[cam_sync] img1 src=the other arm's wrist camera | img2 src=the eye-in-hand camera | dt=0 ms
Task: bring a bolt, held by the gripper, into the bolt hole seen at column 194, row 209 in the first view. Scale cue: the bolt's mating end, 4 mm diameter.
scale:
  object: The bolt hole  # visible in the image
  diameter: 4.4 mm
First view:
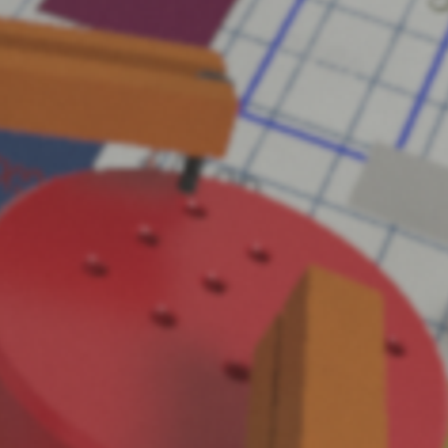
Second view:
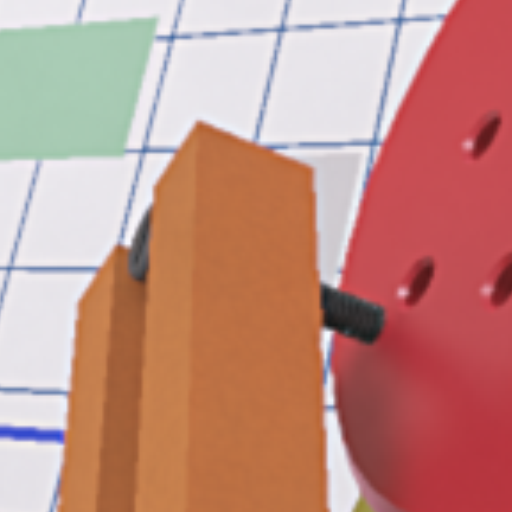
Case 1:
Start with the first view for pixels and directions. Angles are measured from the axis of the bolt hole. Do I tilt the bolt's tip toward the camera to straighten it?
No.
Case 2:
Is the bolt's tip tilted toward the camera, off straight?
Yes.
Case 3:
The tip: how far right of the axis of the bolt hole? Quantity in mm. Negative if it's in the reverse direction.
-2.7
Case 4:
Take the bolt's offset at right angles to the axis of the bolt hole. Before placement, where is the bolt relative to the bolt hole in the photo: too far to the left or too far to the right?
It's too far to the left.
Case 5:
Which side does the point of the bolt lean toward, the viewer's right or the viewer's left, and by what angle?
The viewer's right, 5.9°
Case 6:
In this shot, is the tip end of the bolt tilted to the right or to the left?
It's tilted to the right.
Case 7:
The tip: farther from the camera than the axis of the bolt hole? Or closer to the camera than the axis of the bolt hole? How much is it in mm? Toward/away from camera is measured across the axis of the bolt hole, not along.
Farther, 4.8 mm
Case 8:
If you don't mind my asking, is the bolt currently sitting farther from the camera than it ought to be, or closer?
farther
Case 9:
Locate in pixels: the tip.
x=186, y=190
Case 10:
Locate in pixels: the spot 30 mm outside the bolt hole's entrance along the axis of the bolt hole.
x=249, y=72
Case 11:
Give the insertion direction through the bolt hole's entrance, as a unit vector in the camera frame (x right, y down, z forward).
[-0.38, 0.71, 0.59]
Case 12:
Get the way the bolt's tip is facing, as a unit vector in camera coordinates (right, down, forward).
[-0.28, 0.79, 0.54]
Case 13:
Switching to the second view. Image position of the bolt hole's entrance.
x=415, y=283
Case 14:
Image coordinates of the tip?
x=375, y=326
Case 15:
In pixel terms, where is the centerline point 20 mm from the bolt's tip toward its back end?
x=178, y=249
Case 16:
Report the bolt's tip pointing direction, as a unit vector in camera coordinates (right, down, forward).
[0.89, 0.34, 0.31]
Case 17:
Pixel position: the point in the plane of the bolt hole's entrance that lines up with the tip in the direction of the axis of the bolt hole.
x=379, y=327
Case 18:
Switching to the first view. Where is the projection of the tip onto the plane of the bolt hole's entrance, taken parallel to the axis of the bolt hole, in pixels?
x=185, y=192
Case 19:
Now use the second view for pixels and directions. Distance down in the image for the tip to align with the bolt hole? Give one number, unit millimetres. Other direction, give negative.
-5.1
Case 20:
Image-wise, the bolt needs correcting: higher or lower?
Higher
